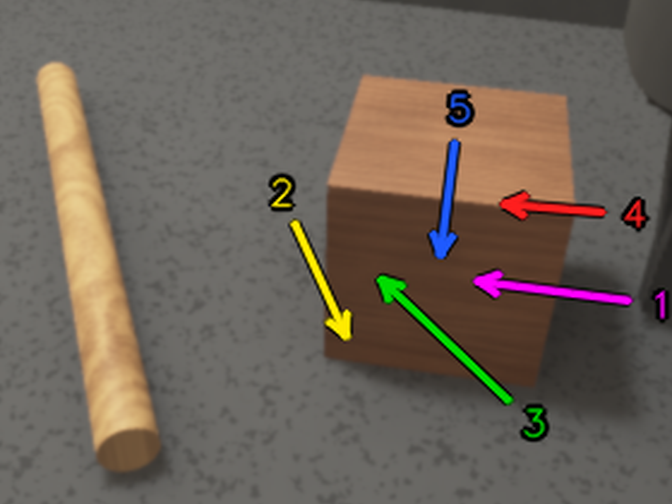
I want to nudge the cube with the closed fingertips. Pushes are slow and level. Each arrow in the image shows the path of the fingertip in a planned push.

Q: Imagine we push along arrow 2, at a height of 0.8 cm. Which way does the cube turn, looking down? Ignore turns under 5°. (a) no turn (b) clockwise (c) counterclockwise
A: c
